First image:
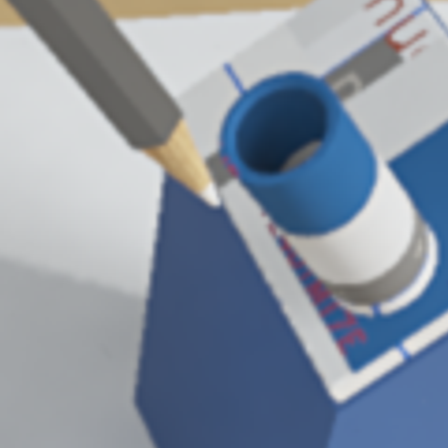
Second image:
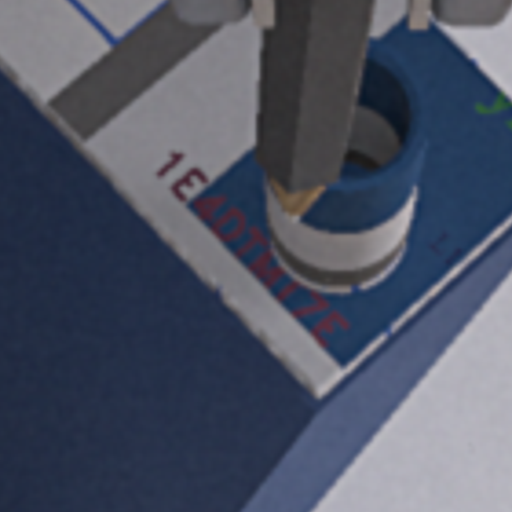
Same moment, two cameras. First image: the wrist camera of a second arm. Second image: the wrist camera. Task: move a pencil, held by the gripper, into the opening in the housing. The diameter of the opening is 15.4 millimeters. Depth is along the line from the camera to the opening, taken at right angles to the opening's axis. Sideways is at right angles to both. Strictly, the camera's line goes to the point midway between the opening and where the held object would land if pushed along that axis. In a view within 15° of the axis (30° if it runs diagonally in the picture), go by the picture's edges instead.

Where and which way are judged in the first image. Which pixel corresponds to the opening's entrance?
(278, 126)
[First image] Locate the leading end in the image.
(216, 202)
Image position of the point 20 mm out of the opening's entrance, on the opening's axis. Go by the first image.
(223, 55)
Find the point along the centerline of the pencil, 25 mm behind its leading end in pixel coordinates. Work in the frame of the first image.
(147, 116)
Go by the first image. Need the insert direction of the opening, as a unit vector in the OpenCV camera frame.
[0.51, 0.50, 0.70]
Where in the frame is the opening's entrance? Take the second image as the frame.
(346, 111)
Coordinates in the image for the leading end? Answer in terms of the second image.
(292, 219)
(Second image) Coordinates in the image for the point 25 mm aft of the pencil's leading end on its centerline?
(302, 145)
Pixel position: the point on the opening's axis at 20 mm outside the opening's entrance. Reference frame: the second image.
(351, 43)
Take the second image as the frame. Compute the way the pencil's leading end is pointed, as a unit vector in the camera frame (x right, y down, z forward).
[-0.12, 0.23, 0.97]
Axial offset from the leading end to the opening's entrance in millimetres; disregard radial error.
0.2 mm
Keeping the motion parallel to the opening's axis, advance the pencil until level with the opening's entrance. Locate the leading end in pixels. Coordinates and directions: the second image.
(292, 220)
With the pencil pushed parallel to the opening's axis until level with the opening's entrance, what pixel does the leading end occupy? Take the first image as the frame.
(216, 203)
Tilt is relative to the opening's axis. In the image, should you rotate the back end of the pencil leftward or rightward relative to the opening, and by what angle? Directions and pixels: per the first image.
Leftward, 2°
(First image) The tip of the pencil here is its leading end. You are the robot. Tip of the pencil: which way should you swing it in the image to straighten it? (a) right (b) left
a
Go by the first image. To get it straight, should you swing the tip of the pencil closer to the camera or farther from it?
closer
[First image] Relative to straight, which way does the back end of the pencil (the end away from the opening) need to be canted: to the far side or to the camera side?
Far side
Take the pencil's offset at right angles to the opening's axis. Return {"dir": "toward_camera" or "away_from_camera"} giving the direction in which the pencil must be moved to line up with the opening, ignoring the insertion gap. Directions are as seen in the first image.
{"dir": "away_from_camera"}
